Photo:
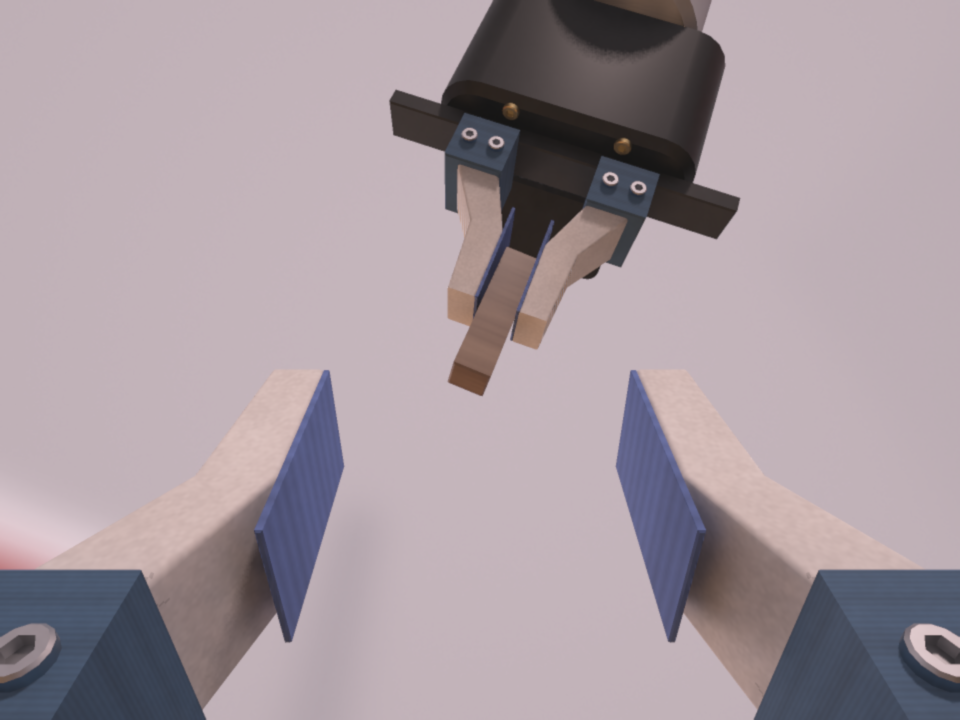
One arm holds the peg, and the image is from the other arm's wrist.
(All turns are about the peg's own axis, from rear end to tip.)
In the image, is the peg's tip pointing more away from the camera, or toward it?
toward
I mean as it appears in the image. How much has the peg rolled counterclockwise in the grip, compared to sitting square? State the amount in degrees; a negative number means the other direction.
-5
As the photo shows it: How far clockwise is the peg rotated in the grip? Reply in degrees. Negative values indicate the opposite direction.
5
